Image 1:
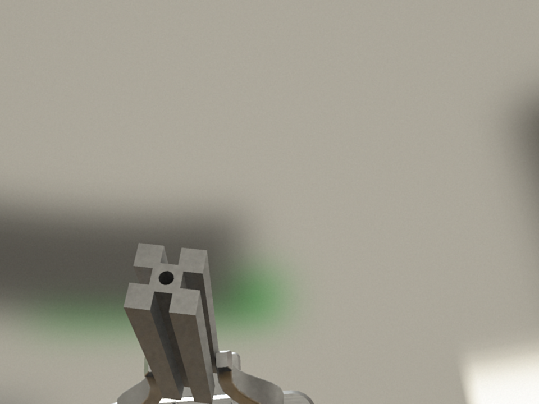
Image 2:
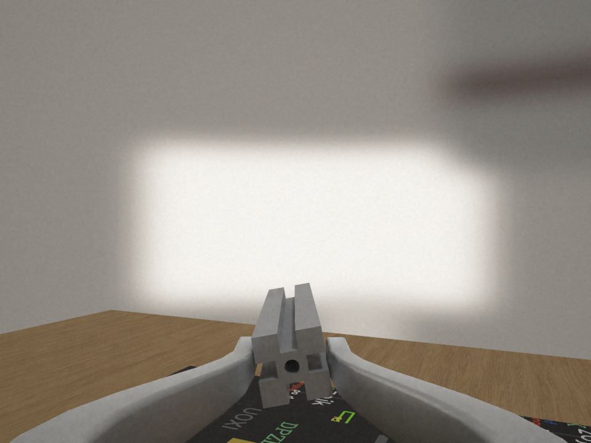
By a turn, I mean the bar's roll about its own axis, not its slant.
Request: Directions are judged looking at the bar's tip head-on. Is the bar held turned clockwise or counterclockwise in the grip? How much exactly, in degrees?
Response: clockwise, 10 deg
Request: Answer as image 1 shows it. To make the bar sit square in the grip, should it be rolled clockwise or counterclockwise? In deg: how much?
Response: counterclockwise, 10 deg
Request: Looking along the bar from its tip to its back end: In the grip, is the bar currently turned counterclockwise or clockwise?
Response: clockwise
